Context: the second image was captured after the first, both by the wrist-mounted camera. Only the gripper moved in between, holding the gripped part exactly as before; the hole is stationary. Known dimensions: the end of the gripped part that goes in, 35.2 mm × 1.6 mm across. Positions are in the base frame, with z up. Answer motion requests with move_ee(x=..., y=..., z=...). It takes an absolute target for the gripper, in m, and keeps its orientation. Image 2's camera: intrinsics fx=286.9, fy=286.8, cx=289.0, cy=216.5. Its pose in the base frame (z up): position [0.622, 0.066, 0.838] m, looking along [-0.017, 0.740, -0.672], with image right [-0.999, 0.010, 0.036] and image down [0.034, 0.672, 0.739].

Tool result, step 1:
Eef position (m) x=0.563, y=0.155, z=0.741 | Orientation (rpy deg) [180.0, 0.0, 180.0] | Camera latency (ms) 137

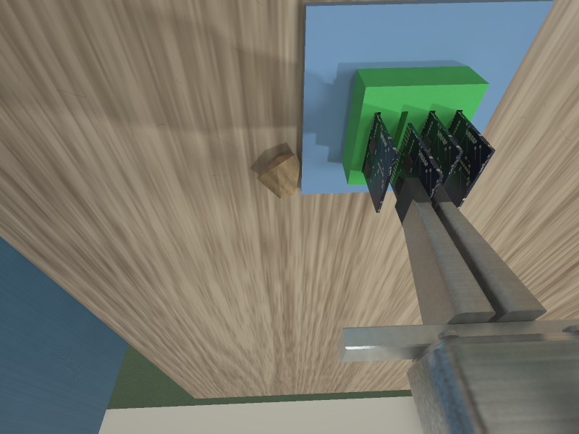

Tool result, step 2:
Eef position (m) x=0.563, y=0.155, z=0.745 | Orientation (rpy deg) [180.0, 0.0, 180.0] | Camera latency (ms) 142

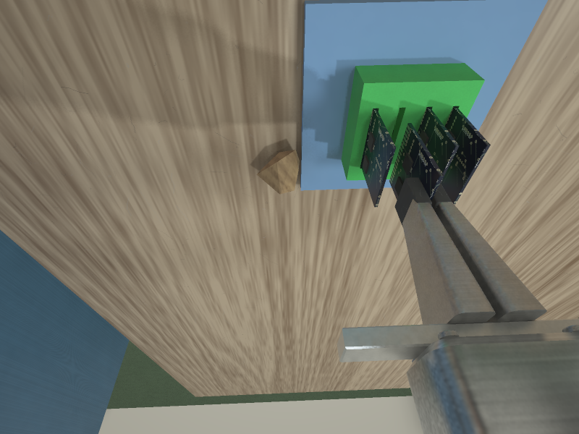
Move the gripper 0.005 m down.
move_ee(x=0.563, y=0.155, z=0.740)
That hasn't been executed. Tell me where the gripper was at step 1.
x=0.563, y=0.155, z=0.741
